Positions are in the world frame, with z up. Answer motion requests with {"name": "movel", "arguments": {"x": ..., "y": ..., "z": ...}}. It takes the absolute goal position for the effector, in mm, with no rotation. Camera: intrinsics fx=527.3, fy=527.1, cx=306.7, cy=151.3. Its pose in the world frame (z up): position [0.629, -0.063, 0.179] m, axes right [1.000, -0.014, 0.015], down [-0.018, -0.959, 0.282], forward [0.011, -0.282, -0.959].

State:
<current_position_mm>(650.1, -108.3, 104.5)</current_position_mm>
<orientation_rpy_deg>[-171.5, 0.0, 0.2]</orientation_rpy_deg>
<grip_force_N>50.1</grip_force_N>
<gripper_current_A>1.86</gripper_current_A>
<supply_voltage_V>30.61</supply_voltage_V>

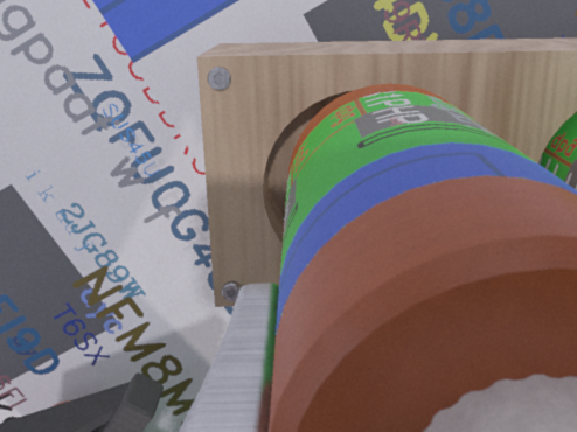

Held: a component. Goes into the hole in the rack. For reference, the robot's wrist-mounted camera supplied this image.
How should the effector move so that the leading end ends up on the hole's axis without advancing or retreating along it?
{"name": "movel", "arguments": {"x": 646.1, "y": -114.9, "z": 104.5}}
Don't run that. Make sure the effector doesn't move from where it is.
{"name": "movel", "arguments": {"x": 650.1, "y": -108.3, "z": 104.5}}
